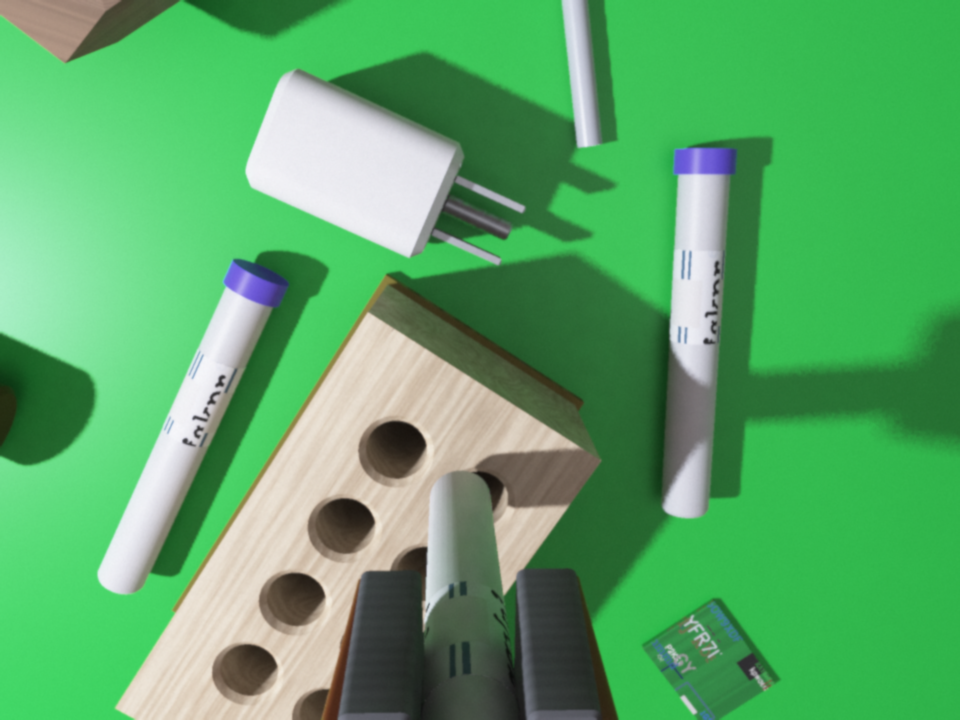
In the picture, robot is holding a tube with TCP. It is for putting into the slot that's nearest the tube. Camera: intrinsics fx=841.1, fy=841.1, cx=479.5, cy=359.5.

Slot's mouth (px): (478, 502)
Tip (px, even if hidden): (460, 496)
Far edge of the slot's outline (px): (478, 530)
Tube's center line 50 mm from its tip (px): (466, 635)
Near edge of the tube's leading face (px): (459, 471)
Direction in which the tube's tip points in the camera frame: [-0.04, -0.24, 0.97]
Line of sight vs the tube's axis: 23 deg
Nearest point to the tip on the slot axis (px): (478, 515)
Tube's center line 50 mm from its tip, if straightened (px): (457, 627)

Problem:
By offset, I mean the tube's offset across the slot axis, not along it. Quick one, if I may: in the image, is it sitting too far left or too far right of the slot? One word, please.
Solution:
left

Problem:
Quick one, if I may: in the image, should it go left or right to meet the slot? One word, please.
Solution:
right

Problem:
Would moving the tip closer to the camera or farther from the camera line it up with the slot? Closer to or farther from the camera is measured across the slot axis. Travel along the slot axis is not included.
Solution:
Farther

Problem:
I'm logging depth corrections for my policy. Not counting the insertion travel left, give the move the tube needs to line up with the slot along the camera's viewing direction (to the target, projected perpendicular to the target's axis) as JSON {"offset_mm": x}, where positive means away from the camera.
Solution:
{"offset_mm": 4.0}

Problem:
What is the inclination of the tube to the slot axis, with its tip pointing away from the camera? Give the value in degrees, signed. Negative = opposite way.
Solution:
-1

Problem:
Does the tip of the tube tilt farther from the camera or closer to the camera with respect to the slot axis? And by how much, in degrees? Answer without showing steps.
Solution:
Closer, 1 deg

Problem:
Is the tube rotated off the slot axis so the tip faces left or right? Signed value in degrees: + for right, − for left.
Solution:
-1
